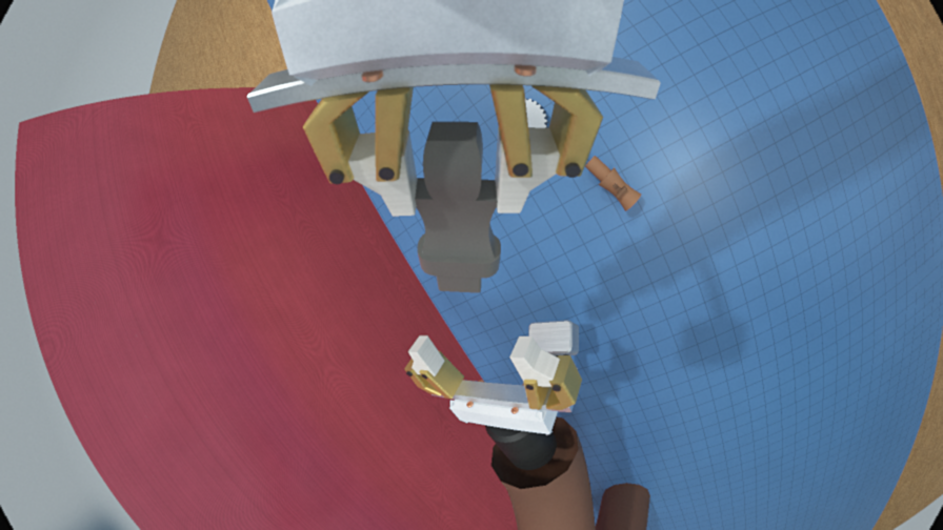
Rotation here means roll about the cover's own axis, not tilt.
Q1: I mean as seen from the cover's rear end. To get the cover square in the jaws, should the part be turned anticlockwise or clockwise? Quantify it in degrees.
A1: anticlockwise, 5 deg

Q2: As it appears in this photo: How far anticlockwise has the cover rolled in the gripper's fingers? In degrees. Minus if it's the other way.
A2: -5

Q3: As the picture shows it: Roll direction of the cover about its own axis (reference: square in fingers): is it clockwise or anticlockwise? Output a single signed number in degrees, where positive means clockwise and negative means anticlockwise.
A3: 5
